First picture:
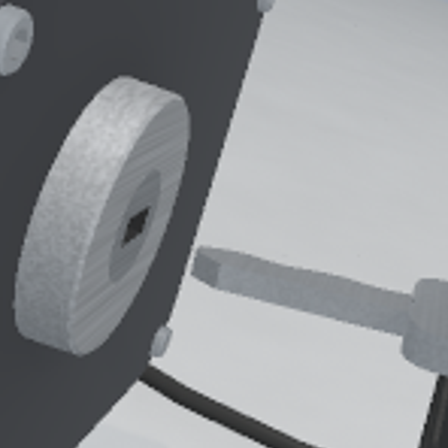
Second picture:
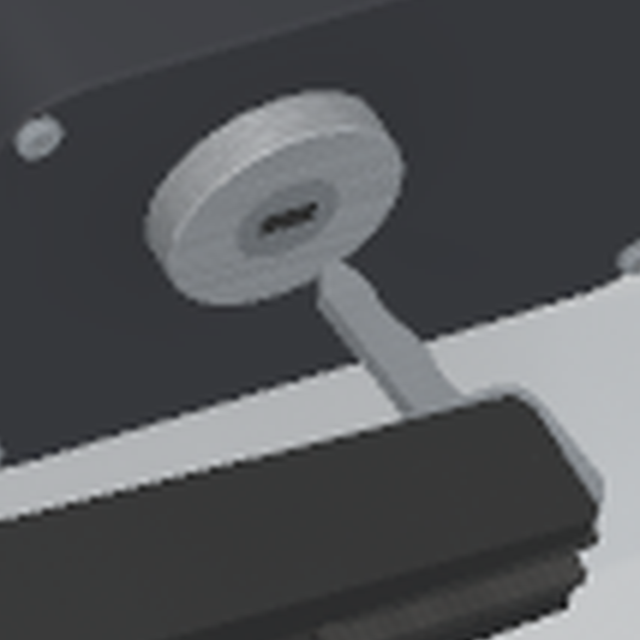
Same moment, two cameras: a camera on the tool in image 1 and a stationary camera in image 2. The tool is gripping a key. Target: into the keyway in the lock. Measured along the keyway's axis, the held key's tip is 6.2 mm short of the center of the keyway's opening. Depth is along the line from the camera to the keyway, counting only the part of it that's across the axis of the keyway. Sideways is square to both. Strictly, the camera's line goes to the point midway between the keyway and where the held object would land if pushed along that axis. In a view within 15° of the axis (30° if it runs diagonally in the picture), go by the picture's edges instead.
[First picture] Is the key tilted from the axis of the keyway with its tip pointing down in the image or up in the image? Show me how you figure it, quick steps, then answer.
Tip at (195, 260)
20 mm back along its center line: (386, 309)
If it were straight, that would be at (381, 325)
The difference has a component of 17.0 px up in the image
At about 9.75 px/mm, that's 17.0 / 9.75 = 1.7 mm
Its tail end leans asin(1.7 / 20) = 5° that way, so its tip points down in the image
Answer: down

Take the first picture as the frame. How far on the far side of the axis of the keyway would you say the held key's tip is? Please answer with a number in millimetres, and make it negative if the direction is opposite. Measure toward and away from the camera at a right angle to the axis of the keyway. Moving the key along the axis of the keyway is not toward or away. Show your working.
The first picture: tip at (195, 260), keyway at (135, 225)
The second picture: tip at (328, 269), keyway at (287, 219)
Let g be the gap along the axis, d the offset away from the first picture's camera, and s the offset downward in the first picture
s ≈ 1.3 mm
In the first picture it looks 6.6 mm out along the axis: 0.97 g + 0.23 d = 6.6
In the second picture it looks 0.8 mm across the axis (right is positive): 0.68 d - 0.73 s = 0.8
Solving: g = 6.2 mm, d = 2.6 mm
Answer: +2.6

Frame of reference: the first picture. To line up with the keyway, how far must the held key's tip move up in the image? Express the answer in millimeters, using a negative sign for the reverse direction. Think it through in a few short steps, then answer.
Tip at (195, 260), keyway at (135, 225)
Gap along the axis ≈ 6.2 mm
Pushed straight in, it lands at (136, 239)
Its miss has a component of 12.7 px down in the image
Scale that way ≈ 10.03 px/mm
Offset = 12.7 / 10.03 = 1.3 mm
Answer: +1.3
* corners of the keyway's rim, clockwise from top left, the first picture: (128, 218), (150, 204), (142, 232), (120, 248)
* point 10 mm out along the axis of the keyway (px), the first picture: (231, 259)
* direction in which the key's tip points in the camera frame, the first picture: [-0.96, -0.26, -0.09]
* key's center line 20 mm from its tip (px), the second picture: (430, 399)
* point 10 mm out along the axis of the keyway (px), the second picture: (331, 289)
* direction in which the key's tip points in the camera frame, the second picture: [-0.38, -0.64, 0.67]
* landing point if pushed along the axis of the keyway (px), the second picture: (301, 226)

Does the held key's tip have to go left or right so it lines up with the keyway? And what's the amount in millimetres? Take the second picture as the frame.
left, 0.8 mm

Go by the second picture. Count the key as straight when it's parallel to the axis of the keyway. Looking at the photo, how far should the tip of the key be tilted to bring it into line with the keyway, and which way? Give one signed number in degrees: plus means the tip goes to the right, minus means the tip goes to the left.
5°
